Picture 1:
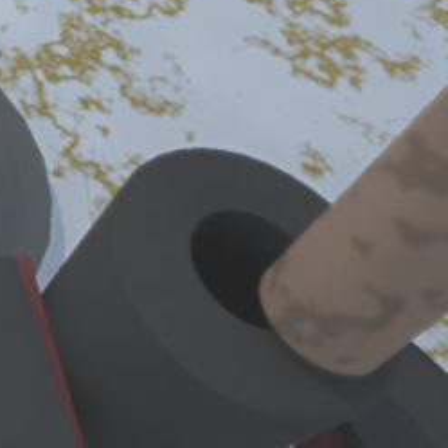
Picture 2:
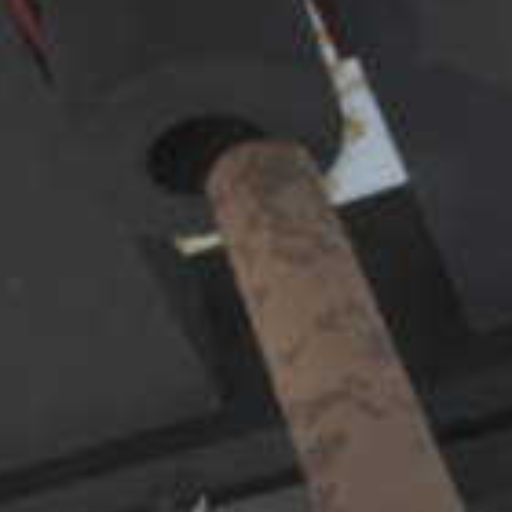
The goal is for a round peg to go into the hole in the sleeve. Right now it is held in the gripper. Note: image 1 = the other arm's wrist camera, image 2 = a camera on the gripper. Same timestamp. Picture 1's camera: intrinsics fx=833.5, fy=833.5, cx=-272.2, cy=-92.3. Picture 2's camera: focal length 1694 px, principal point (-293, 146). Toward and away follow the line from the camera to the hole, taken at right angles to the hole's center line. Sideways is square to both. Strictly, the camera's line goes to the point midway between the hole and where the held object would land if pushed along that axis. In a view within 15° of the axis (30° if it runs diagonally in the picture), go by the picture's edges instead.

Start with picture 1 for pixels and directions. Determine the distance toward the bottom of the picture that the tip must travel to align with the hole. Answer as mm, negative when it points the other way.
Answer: -4.1

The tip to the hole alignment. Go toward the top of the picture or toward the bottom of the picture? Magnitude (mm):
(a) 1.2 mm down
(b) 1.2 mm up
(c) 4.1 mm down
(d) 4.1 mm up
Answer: d

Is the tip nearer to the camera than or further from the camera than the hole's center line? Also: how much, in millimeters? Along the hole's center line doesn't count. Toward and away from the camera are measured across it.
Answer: 0.6 mm further

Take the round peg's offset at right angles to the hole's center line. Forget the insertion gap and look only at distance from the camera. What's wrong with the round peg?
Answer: Too far from the camera.

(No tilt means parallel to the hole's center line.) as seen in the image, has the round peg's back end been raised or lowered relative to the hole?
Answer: it's been raised.

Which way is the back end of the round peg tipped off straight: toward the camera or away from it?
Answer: The back end is tipped away from the camera.

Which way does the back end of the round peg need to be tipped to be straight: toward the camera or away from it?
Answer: The back end needs to be tipped toward the camera.
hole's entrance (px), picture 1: (254, 268)
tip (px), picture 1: (320, 316)
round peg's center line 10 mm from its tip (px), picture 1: (412, 233)
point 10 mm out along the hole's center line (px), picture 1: (331, 203)
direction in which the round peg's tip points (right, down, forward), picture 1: [-0.08, 0.77, 0.63]
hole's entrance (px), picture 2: (206, 156)
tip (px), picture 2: (260, 179)
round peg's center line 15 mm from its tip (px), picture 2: (323, 341)
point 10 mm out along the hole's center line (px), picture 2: (237, 275)
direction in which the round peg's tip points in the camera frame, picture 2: [0.00, -0.63, 0.78]
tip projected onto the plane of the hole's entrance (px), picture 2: (258, 172)
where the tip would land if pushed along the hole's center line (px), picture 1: (314, 320)
